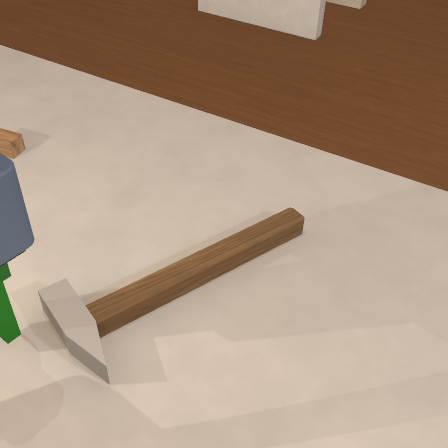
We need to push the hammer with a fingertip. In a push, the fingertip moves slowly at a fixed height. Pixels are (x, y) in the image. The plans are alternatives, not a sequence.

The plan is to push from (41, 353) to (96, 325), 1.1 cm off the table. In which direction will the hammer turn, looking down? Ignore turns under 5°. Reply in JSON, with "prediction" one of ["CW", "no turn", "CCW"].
{"prediction": "CCW"}

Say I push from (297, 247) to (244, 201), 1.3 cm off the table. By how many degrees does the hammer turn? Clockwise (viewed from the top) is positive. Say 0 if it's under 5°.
-20

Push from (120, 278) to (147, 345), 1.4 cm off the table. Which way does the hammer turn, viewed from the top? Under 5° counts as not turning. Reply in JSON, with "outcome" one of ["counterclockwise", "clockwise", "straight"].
{"outcome": "clockwise"}

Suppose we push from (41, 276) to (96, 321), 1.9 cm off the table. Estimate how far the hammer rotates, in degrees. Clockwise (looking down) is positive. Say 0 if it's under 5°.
-19

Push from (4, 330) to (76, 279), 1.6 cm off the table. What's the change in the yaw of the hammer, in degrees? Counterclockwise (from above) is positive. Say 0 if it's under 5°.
-37

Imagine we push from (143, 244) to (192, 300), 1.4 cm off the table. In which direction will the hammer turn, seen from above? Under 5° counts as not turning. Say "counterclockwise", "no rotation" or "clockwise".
clockwise
